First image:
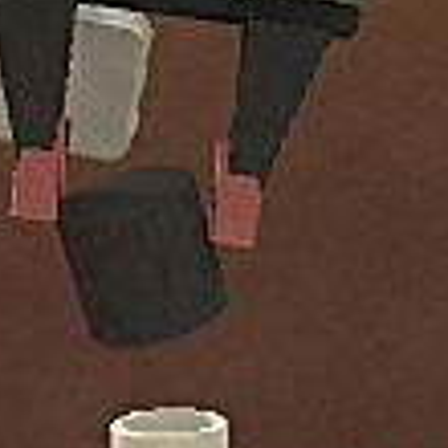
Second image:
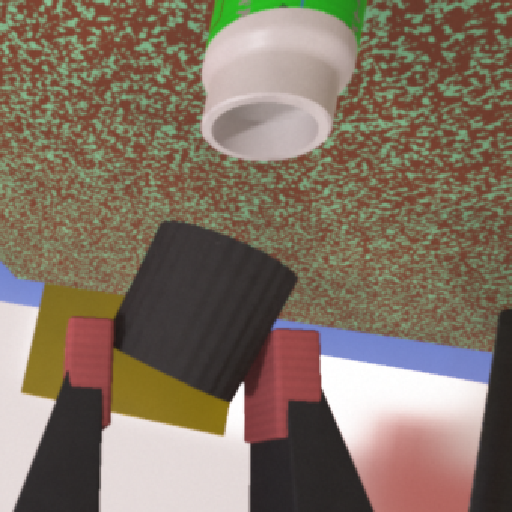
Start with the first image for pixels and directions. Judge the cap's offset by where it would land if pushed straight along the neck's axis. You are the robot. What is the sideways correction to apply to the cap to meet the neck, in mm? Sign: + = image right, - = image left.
+1.5 mm
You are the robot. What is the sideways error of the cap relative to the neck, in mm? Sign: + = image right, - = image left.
-1.5 mm
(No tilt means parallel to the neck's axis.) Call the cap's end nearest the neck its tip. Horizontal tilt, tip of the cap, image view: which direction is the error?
Right
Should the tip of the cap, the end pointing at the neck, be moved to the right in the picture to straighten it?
No
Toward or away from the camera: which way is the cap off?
Toward the camera
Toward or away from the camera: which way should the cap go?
Away from the camera
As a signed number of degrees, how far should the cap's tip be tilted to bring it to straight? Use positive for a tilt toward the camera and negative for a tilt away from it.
+12°
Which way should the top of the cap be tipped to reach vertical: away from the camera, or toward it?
away
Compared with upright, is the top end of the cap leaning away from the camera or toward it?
toward
